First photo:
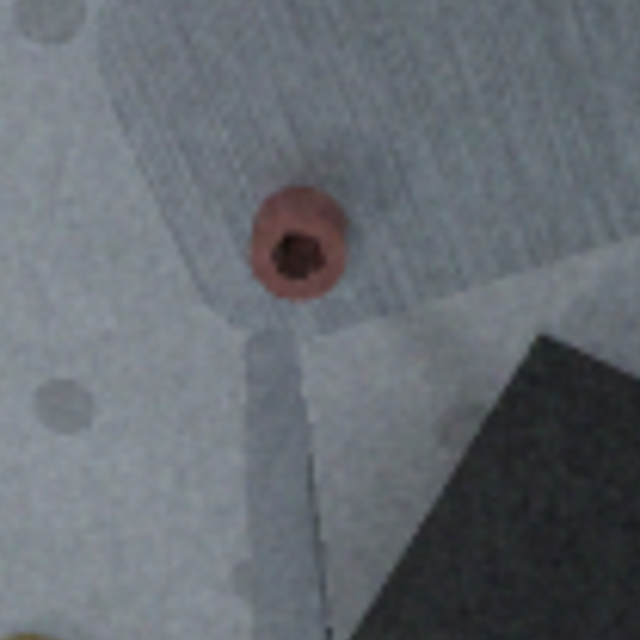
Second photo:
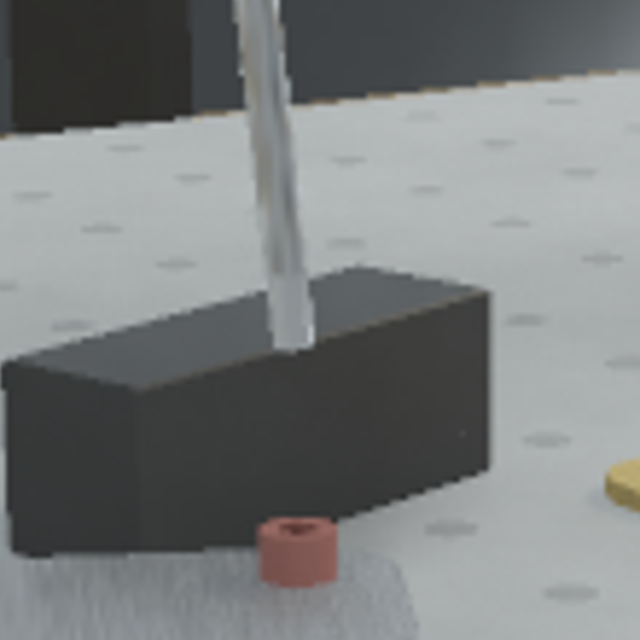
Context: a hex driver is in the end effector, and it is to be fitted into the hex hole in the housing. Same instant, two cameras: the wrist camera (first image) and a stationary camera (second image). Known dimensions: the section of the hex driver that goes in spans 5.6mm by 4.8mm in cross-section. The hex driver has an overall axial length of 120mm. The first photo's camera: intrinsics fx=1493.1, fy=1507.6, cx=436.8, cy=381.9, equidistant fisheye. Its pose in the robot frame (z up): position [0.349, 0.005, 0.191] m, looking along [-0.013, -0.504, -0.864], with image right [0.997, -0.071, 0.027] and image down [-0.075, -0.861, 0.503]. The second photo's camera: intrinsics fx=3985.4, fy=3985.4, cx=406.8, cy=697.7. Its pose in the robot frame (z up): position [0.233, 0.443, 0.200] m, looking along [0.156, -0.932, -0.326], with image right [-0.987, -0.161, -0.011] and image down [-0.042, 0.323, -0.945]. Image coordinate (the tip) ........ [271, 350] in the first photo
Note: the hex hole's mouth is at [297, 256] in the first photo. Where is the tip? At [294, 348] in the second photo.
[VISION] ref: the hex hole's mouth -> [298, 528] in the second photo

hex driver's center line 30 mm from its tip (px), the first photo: [286, 561]
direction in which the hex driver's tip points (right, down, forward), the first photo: [-0.13, -0.54, 0.83]
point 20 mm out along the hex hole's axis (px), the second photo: [295, 384]
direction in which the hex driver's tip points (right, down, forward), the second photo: [0.10, 0.96, 0.26]
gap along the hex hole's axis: 25.7 mm
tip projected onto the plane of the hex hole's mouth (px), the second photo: [298, 534]
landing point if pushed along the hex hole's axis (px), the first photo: [288, 231]
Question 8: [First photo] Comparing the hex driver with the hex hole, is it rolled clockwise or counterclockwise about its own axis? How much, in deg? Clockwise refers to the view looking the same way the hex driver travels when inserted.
Hard to tell from this view: probably between 35° clockwise and 4° clockwise. I'd look again from closer, or from another side.
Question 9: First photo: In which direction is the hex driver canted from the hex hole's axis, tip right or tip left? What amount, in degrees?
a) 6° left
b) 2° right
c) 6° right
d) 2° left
a
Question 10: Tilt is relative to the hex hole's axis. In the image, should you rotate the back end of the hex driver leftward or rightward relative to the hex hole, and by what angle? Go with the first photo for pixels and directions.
Leftward, 6°
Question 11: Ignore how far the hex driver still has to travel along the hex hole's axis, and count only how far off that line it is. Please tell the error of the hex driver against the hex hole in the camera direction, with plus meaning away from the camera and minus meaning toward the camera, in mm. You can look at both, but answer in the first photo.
-2.7 mm
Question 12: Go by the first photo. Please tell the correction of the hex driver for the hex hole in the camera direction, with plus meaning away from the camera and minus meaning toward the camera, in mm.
+2.7 mm
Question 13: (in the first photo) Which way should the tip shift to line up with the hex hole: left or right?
right
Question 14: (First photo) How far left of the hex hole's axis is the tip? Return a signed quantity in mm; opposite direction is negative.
1.3
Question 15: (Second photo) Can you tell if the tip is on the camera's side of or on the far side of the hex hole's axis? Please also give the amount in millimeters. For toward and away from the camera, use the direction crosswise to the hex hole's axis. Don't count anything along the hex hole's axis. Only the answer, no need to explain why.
camera's side, 3.0 mm
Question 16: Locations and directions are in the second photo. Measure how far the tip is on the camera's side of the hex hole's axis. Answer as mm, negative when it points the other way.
3.0
